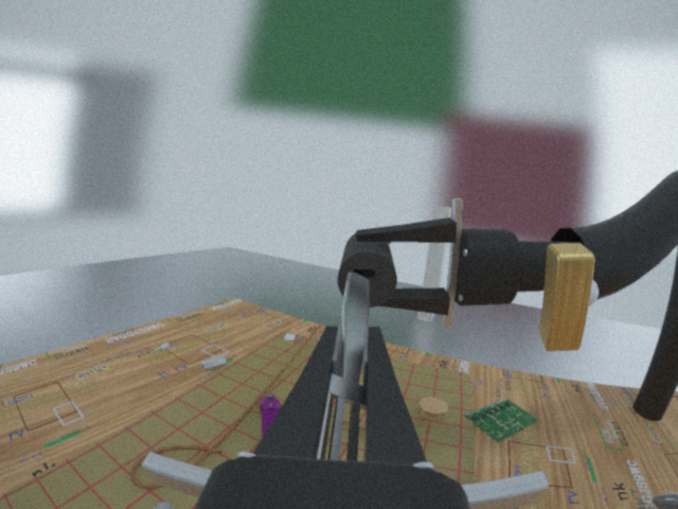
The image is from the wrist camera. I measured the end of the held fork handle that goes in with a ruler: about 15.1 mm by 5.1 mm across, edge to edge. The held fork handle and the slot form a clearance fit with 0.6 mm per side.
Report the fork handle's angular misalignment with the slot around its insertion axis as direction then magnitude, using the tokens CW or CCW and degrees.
CW 26.5
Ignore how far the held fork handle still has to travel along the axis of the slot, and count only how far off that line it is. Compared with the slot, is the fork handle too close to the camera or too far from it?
Too far
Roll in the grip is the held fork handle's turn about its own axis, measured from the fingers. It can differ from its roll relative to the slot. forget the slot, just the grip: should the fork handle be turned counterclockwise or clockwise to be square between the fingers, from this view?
counterclockwise
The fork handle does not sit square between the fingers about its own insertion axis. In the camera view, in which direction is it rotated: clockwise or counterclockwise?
Clockwise
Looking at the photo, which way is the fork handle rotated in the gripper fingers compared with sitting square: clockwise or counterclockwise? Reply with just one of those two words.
clockwise
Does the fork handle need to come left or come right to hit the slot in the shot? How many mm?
Right, 3 mm
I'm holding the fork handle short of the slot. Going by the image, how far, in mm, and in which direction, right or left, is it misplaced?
3 mm, left
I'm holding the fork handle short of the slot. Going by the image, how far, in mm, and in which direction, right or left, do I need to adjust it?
3 mm, right
